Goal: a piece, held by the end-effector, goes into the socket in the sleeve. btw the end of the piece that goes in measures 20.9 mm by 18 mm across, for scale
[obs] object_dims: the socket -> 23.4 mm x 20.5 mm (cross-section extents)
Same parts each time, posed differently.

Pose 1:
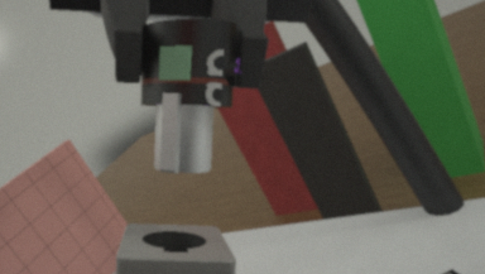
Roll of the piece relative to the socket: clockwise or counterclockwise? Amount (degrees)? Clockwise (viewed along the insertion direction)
25° clockwise
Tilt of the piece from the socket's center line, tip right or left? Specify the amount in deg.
0°
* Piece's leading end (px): [182, 169]
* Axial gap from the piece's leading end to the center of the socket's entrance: 22.0 mm

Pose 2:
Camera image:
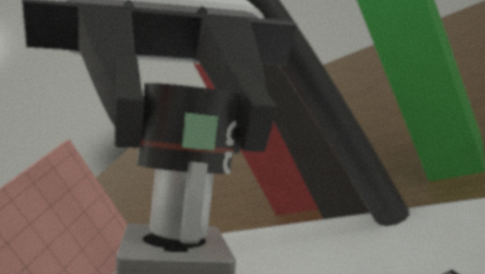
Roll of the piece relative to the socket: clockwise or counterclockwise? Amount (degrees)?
16° counterclockwise
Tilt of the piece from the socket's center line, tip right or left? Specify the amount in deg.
3° left
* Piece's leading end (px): [178, 232]
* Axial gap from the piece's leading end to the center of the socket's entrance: 2.9 mm

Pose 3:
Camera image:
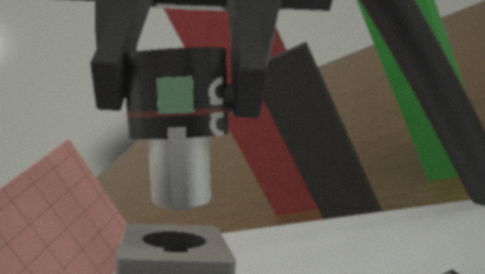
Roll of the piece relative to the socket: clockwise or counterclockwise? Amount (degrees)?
4° clockwise
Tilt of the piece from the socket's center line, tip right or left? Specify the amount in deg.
5° right
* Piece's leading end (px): [181, 200]
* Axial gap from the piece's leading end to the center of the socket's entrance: 13.1 mm

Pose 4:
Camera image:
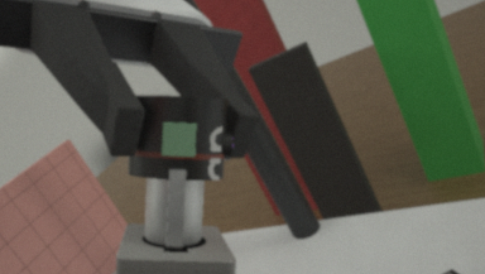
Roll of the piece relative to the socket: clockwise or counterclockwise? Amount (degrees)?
0°
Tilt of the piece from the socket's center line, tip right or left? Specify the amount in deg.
0°
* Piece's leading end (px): [172, 238]
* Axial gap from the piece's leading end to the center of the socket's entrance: 0.2 mm
